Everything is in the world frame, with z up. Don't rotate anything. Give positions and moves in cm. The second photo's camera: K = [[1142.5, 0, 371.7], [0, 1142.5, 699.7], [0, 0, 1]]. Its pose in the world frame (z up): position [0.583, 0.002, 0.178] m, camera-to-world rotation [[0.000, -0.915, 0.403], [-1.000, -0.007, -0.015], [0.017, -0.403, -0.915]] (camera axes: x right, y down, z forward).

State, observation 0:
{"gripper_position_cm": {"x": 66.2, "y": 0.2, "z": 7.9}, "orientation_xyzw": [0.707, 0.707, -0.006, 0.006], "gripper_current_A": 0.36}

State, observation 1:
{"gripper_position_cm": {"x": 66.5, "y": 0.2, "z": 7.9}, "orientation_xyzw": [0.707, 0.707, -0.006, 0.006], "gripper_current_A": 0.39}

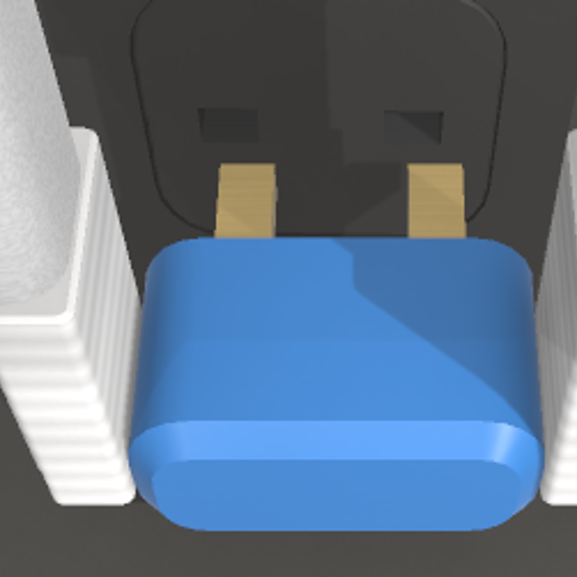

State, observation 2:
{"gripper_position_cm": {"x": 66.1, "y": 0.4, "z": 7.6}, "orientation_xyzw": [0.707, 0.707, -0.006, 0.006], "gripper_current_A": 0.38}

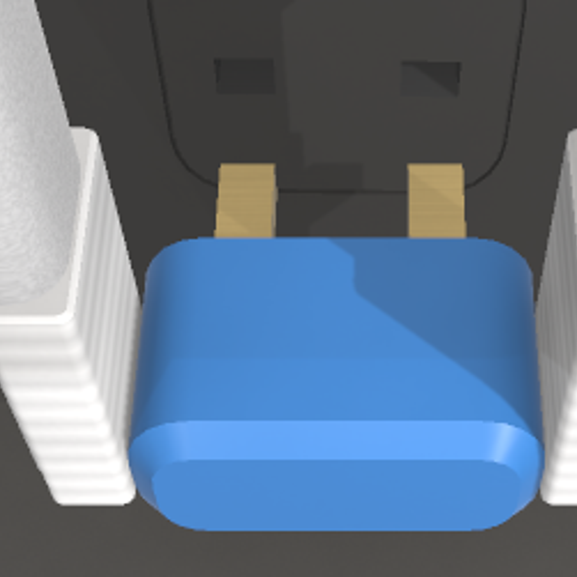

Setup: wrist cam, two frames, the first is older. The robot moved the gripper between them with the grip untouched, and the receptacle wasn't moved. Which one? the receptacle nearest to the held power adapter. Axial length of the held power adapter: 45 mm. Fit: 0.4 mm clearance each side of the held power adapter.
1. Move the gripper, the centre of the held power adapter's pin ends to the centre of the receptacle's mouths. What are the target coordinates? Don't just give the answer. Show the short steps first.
Now at {"x": 66.1, "y": 0.4, "z": 7.6}
Move by {"x": 1.1, "y": 0.1, "z": 0.4}
x: 66.1 + 1.1 = 67.2
y: 0.4 + 0.1 = 0.5
z: 7.6 + 0.4 = 8.0
Answer: {"x": 67.2, "y": 0.5, "z": 8.0}
